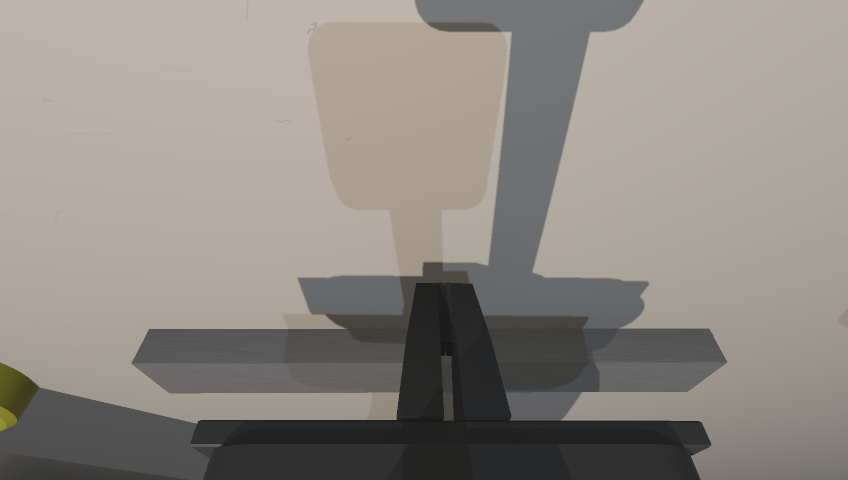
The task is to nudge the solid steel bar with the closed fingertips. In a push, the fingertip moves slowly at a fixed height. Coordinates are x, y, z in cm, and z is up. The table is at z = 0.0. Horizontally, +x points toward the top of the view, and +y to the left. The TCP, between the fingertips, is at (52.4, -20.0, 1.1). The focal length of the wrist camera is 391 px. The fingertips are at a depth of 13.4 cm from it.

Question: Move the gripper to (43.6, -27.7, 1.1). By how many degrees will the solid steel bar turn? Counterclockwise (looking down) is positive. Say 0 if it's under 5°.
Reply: -17

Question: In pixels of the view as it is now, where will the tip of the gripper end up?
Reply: (587, 387)

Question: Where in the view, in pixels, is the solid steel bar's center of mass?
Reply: (430, 361)

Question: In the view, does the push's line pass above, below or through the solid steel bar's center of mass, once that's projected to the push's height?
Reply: Above it
